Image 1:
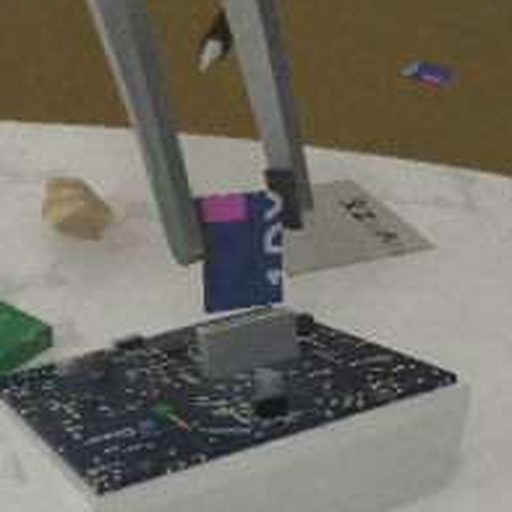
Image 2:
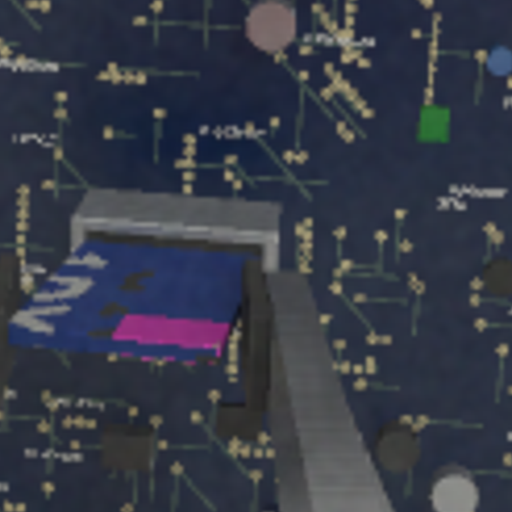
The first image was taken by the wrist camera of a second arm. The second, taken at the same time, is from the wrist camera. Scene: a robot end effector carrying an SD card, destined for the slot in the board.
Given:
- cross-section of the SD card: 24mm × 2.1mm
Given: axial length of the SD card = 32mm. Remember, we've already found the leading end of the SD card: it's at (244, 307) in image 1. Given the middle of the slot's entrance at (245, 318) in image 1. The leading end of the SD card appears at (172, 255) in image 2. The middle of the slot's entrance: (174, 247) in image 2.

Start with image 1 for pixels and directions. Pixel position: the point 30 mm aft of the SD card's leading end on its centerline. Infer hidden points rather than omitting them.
(241, 200)

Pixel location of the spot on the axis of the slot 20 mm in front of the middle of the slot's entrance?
(236, 248)

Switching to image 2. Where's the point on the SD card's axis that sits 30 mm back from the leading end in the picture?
(115, 339)

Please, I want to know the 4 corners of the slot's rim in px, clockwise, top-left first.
(84, 230), (265, 245), (263, 264), (83, 249)

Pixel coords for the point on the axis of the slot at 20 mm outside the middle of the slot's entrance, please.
(157, 303)

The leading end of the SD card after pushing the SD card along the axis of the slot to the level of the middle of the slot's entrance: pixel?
(174, 247)

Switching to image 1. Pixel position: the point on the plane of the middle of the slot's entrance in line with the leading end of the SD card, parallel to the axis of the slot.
(245, 318)

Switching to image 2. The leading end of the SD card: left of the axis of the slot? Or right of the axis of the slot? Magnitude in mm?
0 mm

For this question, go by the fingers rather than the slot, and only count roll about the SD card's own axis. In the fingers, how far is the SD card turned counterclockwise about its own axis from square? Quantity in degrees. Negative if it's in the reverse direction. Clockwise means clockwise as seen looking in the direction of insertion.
0

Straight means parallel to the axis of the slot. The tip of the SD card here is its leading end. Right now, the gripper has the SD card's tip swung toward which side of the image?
Right
